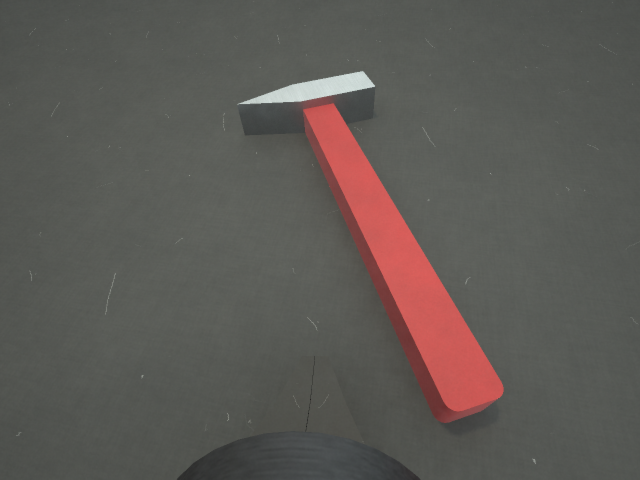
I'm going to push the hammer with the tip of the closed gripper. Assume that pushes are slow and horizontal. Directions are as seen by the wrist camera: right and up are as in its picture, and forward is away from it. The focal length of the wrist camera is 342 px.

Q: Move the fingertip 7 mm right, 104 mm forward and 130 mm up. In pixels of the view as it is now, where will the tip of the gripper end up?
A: [326, 140]

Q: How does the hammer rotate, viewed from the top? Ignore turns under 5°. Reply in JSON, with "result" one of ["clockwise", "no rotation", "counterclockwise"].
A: {"result": "counterclockwise"}

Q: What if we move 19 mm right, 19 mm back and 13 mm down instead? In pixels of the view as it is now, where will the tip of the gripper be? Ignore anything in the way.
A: [363, 416]

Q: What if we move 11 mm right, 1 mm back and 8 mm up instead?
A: [341, 347]
